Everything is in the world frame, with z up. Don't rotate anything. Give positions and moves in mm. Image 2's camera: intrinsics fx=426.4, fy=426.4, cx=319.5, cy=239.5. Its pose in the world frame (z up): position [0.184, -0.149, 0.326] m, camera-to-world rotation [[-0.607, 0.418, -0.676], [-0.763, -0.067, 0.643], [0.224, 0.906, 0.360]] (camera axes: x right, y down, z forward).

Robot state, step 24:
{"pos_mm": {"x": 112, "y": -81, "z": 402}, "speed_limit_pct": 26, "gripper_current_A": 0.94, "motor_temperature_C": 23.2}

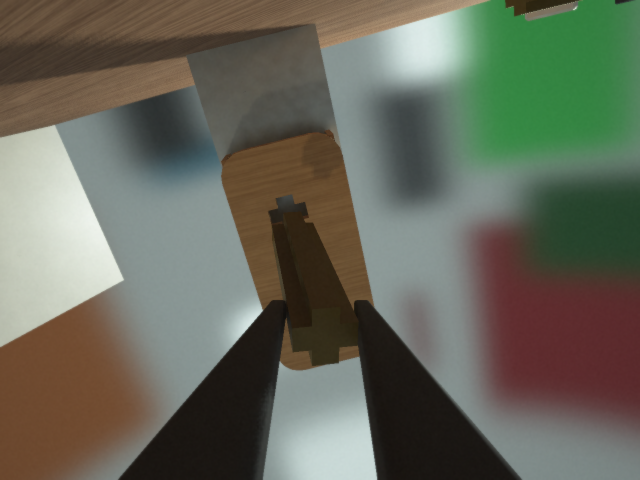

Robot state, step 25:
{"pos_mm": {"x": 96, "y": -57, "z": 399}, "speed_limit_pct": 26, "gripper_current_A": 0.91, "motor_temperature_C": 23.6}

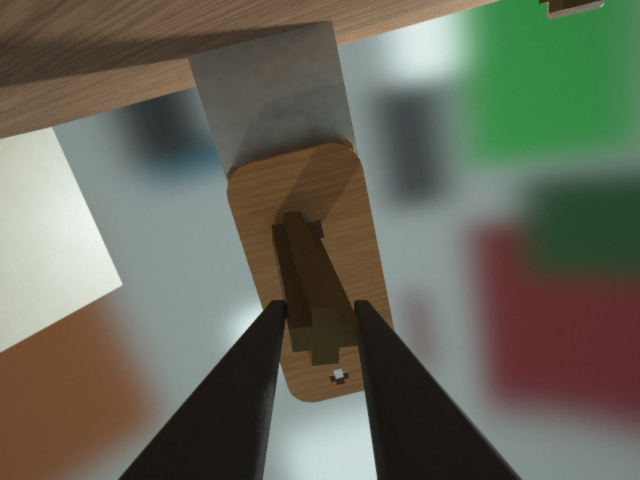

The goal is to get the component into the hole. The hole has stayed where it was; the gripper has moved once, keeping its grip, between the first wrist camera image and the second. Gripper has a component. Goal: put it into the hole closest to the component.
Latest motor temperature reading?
23.6 C

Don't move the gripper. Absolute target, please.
{"x": 96, "y": -57, "z": 399}

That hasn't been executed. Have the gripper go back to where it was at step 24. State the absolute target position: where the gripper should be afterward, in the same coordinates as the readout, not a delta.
{"x": 112, "y": -81, "z": 402}
